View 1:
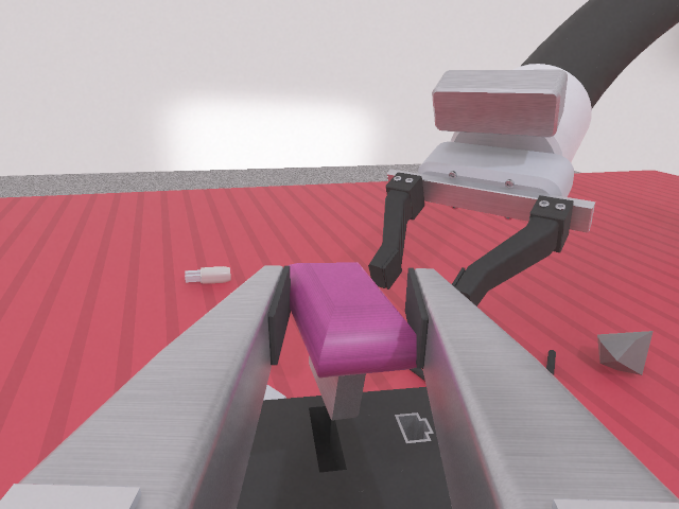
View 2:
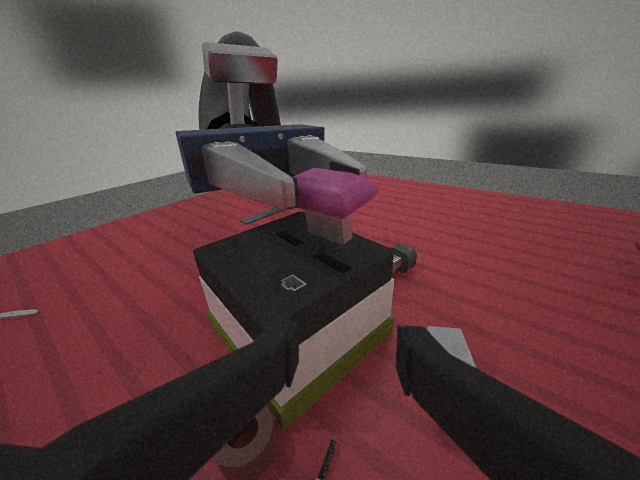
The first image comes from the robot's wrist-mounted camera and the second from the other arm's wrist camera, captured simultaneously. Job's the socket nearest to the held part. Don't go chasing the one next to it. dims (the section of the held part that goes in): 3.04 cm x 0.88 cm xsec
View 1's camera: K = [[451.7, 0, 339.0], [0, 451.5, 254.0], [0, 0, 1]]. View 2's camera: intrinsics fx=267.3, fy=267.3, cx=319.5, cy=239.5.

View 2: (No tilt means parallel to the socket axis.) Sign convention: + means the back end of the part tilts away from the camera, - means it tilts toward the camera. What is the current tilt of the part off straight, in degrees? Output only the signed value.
-3
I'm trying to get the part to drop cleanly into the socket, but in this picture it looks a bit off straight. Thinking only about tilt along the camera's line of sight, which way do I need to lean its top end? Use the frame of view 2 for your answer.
Away from the camera
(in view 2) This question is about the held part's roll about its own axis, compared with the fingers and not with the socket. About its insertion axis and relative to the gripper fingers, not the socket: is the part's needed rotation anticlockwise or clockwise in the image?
clockwise
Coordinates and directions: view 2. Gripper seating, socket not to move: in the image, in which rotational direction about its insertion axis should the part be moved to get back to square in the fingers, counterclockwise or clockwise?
Clockwise
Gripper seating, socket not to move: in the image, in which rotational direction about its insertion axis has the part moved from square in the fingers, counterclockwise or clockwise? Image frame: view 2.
Counterclockwise
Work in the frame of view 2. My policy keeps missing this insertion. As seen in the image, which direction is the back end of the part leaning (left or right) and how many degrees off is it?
Left, 4 degrees
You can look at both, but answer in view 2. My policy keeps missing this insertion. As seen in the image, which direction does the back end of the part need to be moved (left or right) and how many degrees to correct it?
Right, 4 degrees
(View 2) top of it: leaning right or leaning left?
left
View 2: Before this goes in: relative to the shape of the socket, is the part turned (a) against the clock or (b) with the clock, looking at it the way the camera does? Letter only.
a
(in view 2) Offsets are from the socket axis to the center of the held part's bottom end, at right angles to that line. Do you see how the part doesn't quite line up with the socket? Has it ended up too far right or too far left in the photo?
It's ended up too far left.
